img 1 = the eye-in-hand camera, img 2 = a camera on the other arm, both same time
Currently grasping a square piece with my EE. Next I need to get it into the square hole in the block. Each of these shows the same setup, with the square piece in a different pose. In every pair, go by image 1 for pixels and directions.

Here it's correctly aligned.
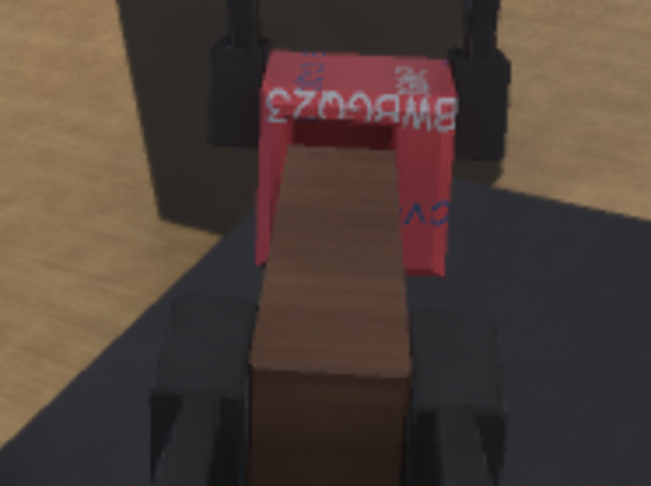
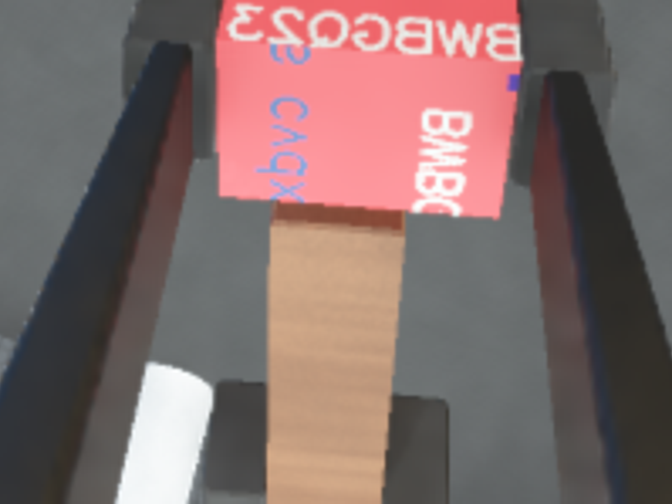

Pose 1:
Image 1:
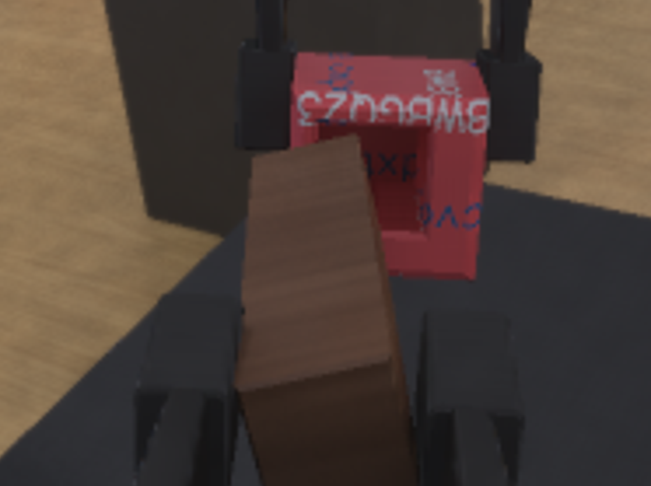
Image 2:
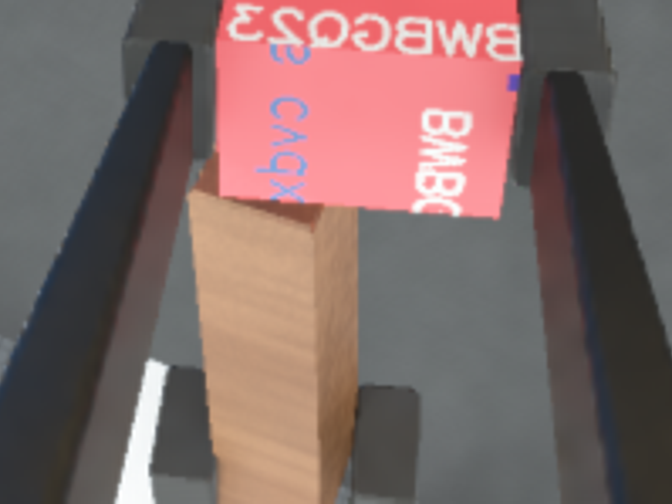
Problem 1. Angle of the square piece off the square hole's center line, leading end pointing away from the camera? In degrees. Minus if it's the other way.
0
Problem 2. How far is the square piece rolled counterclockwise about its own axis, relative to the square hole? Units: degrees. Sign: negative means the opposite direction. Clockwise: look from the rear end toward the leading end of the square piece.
16
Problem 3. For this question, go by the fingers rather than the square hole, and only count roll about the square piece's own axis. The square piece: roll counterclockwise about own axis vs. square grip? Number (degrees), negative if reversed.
16
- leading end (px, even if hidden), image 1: (317, 192)
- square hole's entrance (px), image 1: (371, 180)
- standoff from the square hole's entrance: 8 mm

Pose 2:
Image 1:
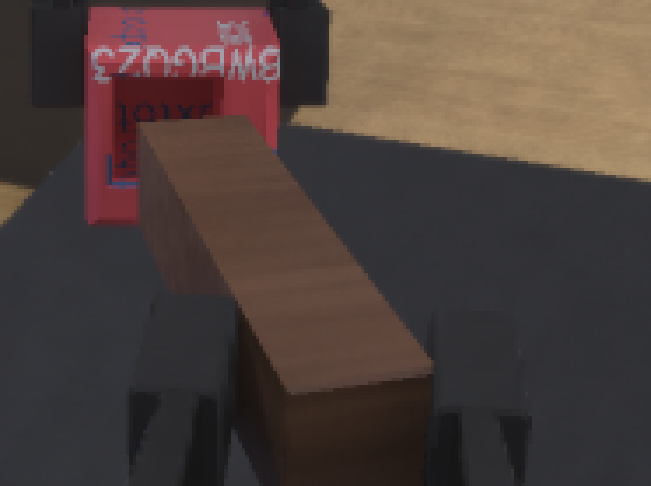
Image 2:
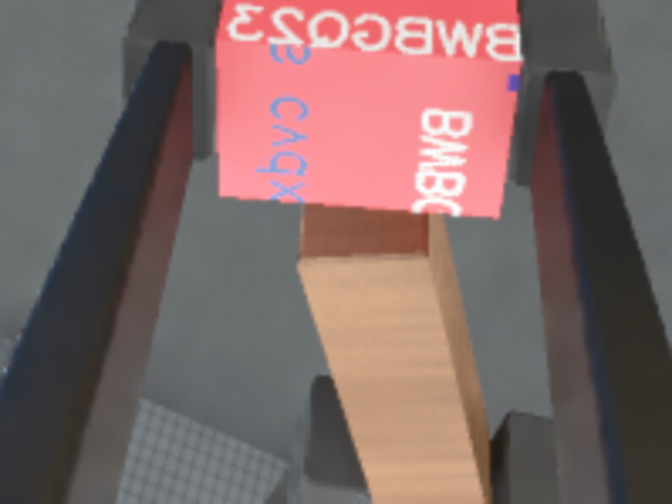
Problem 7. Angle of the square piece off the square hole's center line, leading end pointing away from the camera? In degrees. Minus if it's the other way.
-4
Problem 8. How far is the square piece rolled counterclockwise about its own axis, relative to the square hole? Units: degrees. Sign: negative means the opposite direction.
0
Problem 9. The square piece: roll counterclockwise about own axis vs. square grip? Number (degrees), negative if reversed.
-1
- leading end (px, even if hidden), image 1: (190, 167)
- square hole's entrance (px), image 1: (168, 131)
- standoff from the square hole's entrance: 15 mm

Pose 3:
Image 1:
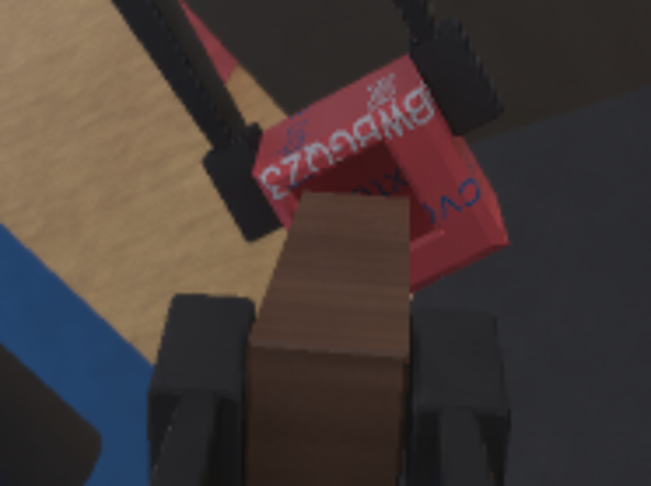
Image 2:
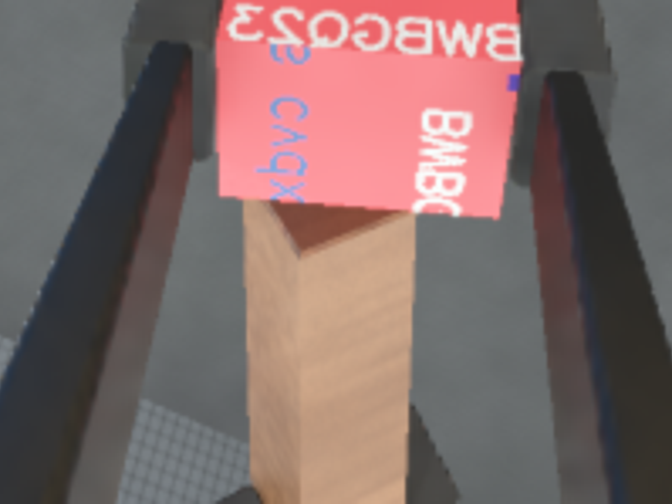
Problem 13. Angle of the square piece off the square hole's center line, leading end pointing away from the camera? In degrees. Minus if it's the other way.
8
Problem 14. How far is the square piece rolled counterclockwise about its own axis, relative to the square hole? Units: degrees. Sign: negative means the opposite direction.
-32
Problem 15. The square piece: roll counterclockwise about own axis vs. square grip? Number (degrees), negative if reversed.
0
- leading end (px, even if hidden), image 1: (353, 245)
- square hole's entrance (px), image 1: (363, 211)
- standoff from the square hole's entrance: 13 mm

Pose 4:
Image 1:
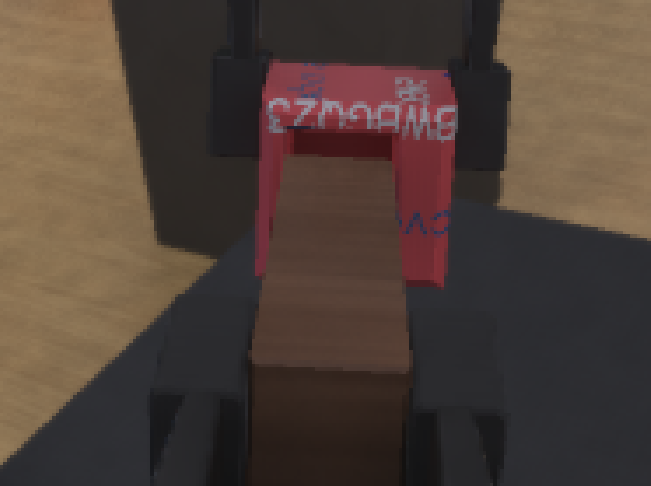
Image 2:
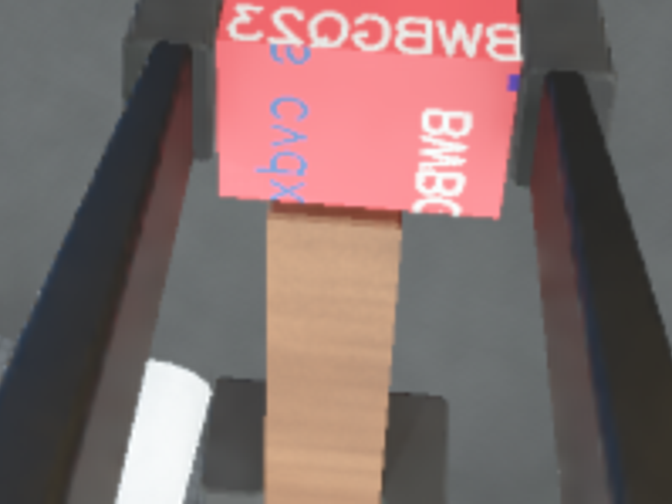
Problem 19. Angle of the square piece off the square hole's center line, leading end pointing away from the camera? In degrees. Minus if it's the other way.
1
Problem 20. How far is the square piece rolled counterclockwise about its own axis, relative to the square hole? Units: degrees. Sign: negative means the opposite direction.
0
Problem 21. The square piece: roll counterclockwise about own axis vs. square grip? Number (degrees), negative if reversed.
0
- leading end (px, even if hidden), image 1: (336, 206)
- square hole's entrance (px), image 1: (340, 186)
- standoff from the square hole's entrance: 9 mm

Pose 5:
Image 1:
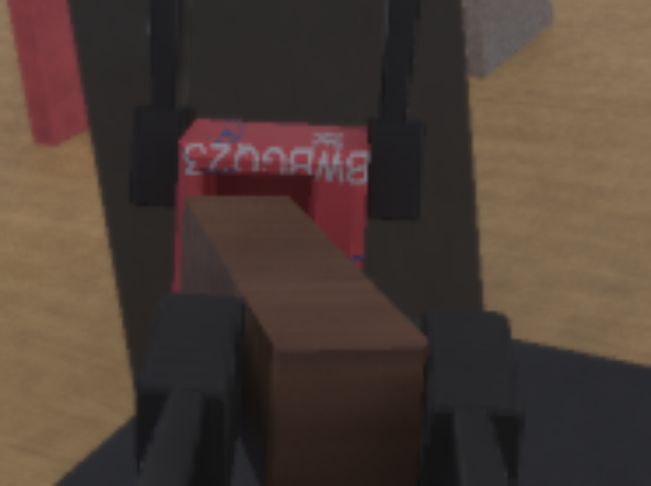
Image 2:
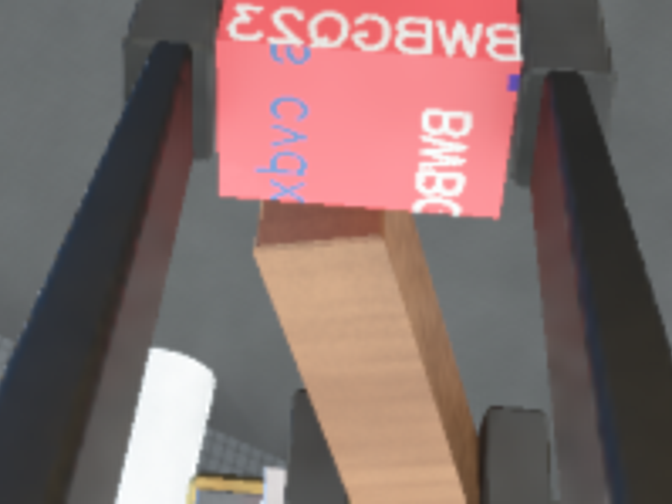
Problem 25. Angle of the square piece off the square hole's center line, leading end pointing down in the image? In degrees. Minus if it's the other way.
-1
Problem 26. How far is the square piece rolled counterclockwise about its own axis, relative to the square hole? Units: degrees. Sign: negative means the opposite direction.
0
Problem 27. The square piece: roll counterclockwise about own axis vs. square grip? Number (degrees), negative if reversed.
0
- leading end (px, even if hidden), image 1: (233, 247)
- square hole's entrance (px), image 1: (254, 230)
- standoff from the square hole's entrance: 13 mm
